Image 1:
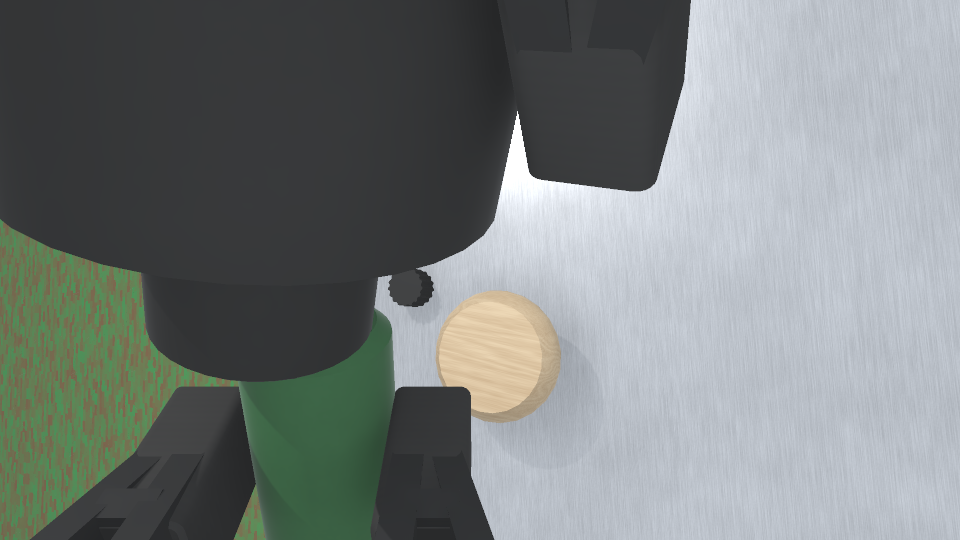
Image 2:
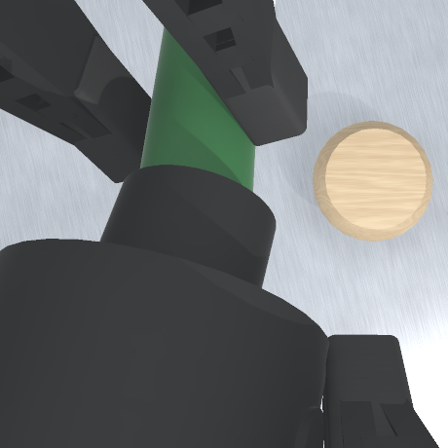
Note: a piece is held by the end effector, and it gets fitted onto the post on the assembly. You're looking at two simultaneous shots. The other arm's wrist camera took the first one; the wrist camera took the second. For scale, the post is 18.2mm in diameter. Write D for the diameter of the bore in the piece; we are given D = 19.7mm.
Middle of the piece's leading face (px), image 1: [265, 315]
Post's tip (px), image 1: [312, 322]
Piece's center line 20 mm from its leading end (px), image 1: [270, 137]
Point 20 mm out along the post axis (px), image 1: [294, 152]
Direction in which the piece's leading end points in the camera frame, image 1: [-0.18, 0.87, 0.46]
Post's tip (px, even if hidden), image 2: [194, 208]
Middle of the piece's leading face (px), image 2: [200, 208]
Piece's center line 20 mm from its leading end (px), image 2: [159, 339]
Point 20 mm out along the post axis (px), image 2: [180, 331]
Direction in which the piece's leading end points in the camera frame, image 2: [0.18, -0.85, 0.50]
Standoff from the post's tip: 3.1 mm
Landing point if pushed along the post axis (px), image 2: [202, 191]
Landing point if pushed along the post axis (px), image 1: [269, 339]

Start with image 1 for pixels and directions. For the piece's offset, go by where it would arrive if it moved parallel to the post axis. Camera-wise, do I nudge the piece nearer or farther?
farther

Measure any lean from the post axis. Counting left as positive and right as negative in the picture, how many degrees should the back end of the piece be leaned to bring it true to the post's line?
8°

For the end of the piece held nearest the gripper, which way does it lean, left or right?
right

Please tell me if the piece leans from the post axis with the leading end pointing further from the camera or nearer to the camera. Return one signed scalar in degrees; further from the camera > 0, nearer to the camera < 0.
7

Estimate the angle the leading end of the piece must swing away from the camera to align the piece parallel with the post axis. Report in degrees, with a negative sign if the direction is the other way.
-7

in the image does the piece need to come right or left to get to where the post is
right

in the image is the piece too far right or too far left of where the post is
too far left

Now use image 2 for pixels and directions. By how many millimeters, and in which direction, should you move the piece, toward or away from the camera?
5.5 mm away from the camera

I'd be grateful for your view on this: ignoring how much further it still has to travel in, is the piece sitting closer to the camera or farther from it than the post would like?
closer
